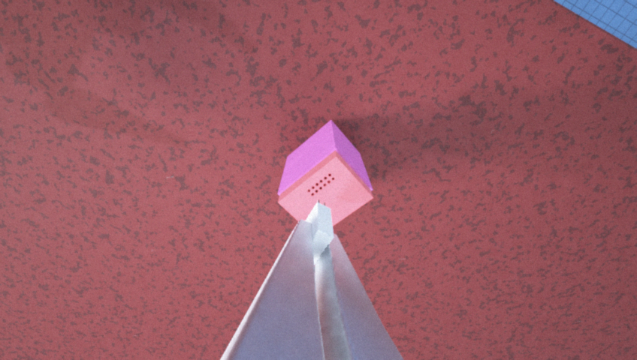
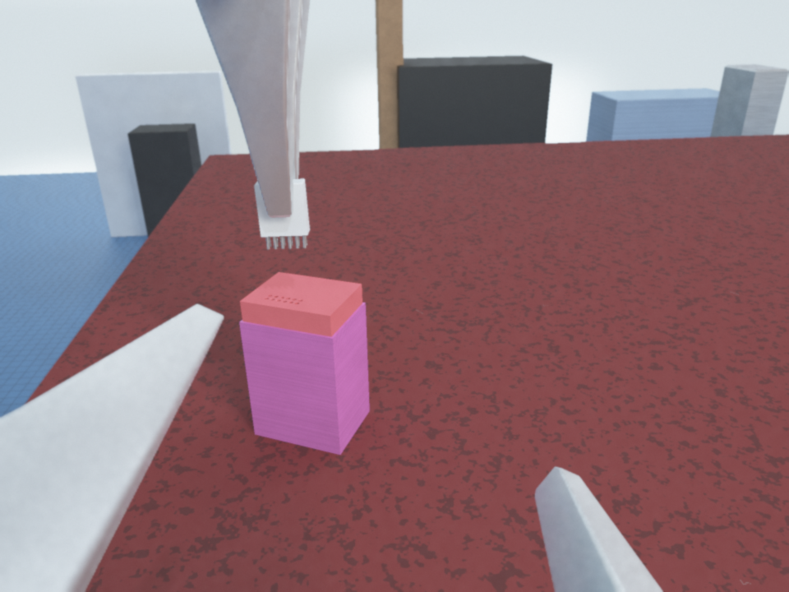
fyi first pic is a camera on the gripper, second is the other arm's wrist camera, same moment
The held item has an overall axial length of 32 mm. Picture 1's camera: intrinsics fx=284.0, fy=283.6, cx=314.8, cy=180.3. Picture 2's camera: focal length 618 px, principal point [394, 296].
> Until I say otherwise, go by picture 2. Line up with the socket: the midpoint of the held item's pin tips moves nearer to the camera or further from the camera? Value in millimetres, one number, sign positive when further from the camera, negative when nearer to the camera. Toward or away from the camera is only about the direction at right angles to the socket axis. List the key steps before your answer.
Picture 2: tip at [287, 246], socket at [283, 299]
Picture 1: tip at [313, 213], socket at [321, 184]
Let g be the gap along the axis, d the offset away from picture 2's camera, and s the offset to the right in picture 2
s ≈ 4.4 mm
In picture 2 it looks 25.0 mm out along the axis: 0.9 g + 0.43 d = 25.0
In picture 1 it looks -4.2 mm across the axis (right is positive): 0.95 d - 0.32 s = -4.2
Solving: g = 29.2 mm, d = -2.9 mm
So: 2.9
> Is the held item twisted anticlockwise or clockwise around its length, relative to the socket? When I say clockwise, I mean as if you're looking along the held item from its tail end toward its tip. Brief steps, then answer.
Across its tip, its midline runs from [269, 247] to [305, 246]
Matched to the socket, that would run from [271, 245] to [303, 248]
So it's rolled about 20° anticlockwise
So: anticlockwise
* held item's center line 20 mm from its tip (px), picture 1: [314, 235]
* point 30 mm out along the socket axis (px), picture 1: [321, 209]
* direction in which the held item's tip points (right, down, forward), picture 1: [-0.01, -0.43, 0.90]
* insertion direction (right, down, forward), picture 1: [0.01, -0.45, 0.90]
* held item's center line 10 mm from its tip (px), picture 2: [285, 227]
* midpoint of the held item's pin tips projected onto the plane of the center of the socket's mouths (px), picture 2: [292, 301]
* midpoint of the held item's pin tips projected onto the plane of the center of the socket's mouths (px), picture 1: [314, 189]
